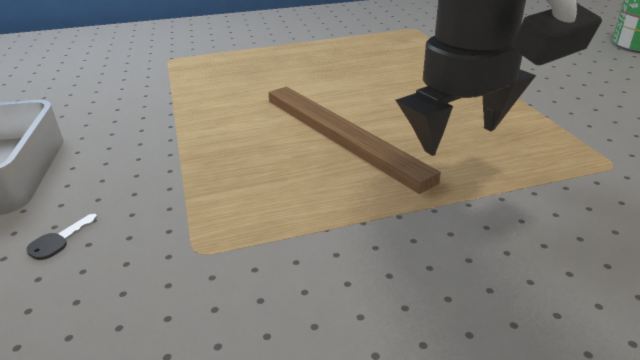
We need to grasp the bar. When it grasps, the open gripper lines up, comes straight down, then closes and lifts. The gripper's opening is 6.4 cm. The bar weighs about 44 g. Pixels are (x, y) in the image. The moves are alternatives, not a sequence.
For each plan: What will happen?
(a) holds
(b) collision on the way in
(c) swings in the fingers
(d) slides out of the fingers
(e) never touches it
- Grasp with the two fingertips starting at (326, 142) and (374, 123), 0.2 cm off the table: a
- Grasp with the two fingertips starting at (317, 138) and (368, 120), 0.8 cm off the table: a
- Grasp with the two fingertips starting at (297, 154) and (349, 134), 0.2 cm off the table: b
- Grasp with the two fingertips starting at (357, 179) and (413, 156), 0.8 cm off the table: a
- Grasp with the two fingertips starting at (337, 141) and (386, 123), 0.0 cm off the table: b
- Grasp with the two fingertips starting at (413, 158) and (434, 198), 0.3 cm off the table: d
